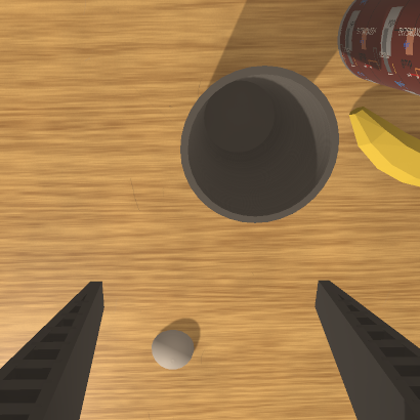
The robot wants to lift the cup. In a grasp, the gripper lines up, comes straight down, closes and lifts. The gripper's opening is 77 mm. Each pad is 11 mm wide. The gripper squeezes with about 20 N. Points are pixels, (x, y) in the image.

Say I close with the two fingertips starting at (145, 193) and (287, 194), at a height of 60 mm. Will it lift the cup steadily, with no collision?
No
